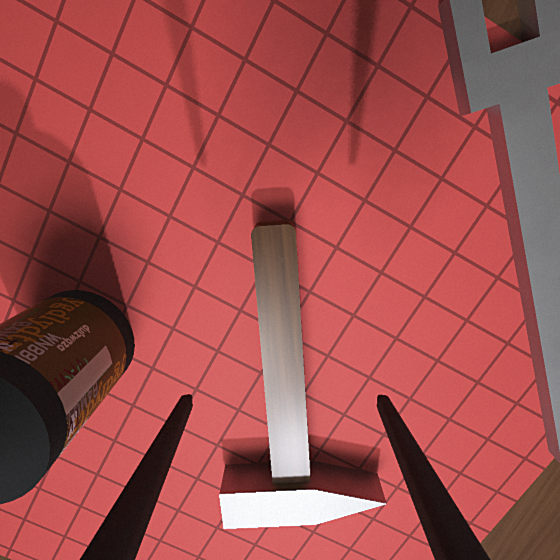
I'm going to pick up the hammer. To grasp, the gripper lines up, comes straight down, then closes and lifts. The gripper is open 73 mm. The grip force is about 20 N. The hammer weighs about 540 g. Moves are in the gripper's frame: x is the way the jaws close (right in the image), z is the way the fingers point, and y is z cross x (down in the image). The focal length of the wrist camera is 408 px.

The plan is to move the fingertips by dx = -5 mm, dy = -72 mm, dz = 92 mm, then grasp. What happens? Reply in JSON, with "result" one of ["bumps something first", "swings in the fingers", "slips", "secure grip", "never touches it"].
{"result": "never touches it"}
